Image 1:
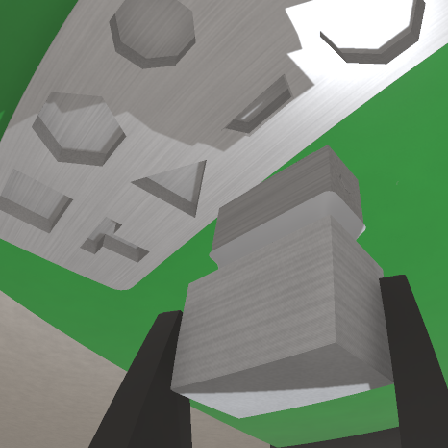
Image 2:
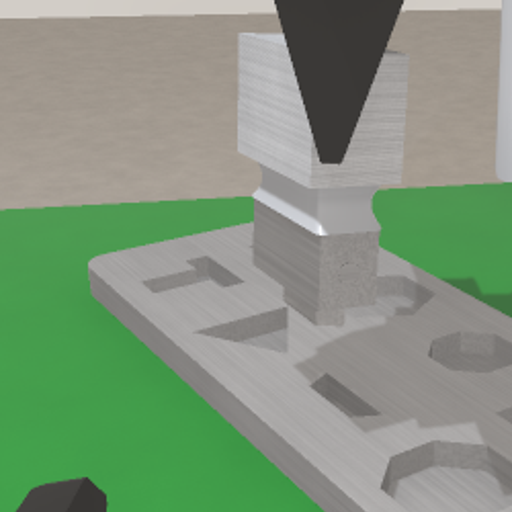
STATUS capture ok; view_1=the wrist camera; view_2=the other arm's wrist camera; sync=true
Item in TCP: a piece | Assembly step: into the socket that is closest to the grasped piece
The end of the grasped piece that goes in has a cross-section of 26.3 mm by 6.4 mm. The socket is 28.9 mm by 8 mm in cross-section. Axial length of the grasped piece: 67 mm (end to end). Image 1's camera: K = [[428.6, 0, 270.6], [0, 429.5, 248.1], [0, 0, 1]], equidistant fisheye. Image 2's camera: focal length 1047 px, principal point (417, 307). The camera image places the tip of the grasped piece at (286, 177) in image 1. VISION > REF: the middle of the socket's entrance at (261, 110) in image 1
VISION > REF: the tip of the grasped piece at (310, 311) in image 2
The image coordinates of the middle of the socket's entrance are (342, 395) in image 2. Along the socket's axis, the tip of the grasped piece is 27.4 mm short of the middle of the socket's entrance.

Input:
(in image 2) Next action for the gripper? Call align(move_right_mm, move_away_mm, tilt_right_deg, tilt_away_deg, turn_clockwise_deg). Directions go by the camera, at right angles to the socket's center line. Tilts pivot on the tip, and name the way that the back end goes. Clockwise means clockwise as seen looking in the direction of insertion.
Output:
align(7.8, 4.8, -4, -6, -6)
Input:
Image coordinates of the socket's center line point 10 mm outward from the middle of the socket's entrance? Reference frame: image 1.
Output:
(262, 127)
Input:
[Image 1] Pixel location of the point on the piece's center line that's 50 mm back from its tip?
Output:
(280, 320)
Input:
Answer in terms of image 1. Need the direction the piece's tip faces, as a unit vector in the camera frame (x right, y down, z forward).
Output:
[0.05, -0.77, 0.64]
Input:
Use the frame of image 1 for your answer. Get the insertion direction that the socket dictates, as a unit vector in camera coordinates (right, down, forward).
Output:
[-0.06, -0.79, 0.61]
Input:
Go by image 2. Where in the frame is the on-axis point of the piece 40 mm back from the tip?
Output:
(315, 157)
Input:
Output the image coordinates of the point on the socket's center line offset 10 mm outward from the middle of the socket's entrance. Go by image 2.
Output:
(341, 362)
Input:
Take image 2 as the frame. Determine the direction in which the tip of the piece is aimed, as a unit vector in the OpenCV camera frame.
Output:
[-0.07, 0.94, 0.32]
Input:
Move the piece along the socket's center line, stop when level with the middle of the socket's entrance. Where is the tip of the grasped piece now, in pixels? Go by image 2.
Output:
(313, 404)
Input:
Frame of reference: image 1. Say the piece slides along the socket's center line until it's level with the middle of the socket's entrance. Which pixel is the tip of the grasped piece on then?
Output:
(280, 124)
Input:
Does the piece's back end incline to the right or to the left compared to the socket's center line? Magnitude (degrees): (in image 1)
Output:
left, 6 degrees
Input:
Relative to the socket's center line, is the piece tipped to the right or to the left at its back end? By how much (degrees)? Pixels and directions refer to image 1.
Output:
left, 6 degrees
